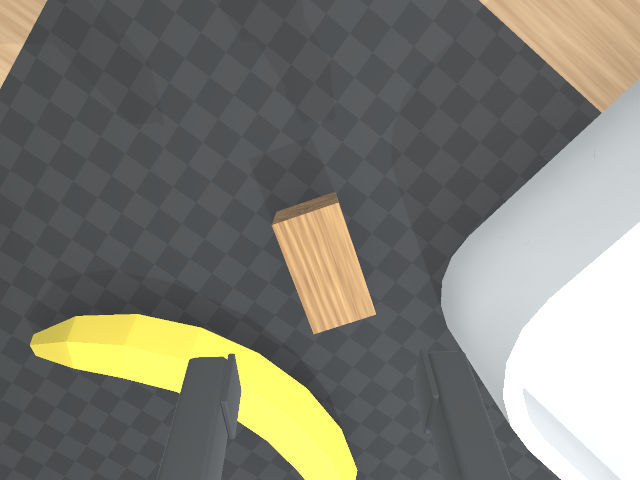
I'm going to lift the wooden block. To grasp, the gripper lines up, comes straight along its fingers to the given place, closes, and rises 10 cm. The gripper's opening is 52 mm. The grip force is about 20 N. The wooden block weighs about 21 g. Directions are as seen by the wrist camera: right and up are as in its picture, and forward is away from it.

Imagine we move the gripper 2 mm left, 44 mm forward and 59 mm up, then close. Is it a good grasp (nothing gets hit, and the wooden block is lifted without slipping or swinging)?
No.

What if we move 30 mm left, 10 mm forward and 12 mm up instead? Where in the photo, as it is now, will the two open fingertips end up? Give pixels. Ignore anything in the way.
(147, 325) and (313, 321)

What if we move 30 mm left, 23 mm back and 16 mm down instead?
(94, 466) and (310, 460)

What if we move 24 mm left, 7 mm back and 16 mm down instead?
(147, 437) and (335, 432)
